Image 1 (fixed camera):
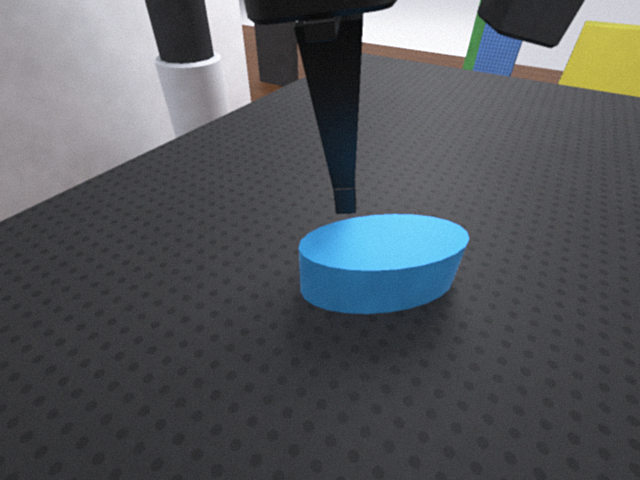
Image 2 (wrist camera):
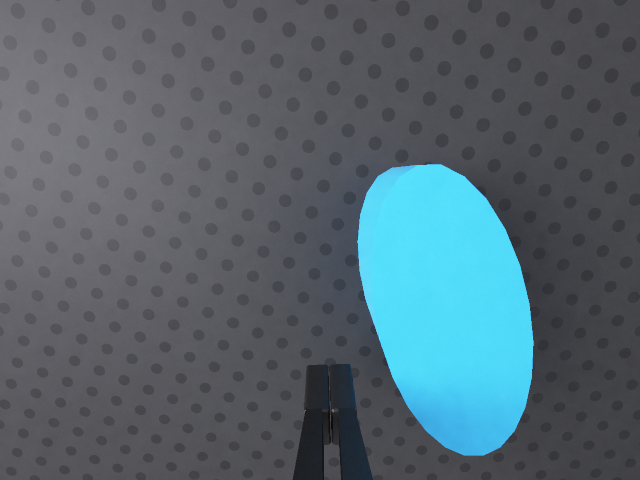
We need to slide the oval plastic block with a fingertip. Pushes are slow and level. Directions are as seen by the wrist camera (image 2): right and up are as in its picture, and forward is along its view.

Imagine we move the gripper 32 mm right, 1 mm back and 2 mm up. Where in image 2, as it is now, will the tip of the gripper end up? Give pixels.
[430, 373]

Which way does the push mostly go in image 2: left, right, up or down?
right

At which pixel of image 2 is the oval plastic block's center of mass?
[434, 301]

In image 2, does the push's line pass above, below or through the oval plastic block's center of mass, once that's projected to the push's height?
Below it

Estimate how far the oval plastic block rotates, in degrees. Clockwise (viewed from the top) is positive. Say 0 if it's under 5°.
-23

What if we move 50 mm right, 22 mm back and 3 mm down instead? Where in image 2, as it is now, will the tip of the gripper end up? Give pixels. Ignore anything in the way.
[533, 430]
